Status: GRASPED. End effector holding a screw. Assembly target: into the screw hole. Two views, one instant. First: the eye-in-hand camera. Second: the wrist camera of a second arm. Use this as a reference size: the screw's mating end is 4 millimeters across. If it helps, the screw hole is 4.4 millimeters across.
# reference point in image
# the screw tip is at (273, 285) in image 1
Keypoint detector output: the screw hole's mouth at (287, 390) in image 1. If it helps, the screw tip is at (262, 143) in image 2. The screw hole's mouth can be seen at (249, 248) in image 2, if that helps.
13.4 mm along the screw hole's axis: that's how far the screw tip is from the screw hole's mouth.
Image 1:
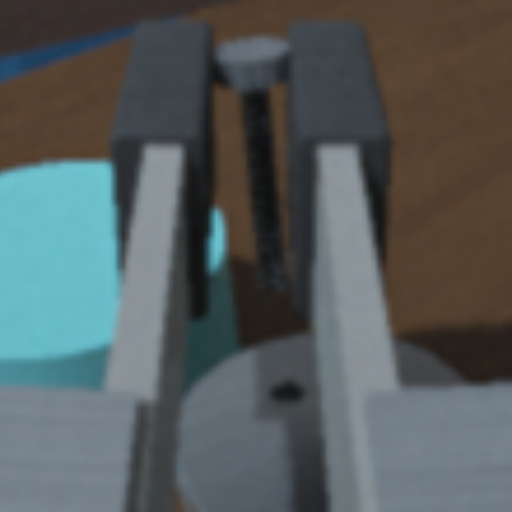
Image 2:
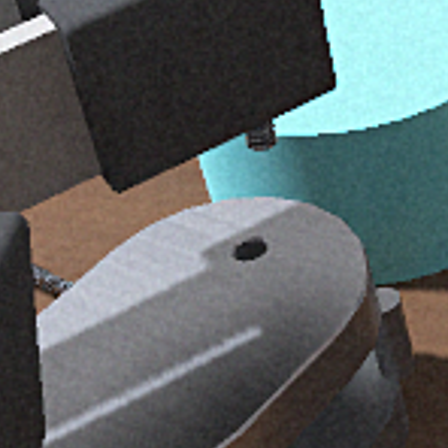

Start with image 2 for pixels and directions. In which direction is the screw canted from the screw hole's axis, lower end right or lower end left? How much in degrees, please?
Can't tell exactly from this view: somewhere between 12 degrees left and 16 degrees right. I'd look again from closer, or from another side.
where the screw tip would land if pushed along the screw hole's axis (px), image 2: (285, 227)
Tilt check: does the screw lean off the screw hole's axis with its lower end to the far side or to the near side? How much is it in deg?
Hard to tell from this view: somewhere between 10 degrees to the near side and 19 degrees to the far side. A closer look or another angle would help.
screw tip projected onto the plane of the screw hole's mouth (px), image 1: (282, 364)
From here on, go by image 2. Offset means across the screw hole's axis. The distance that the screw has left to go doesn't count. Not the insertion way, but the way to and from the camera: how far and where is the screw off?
2 mm too far from the camera
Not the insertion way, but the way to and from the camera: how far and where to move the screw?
2 mm closer to the camera
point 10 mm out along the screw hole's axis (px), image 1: (281, 332)
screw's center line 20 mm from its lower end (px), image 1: (259, 142)
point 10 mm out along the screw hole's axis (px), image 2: (231, 187)
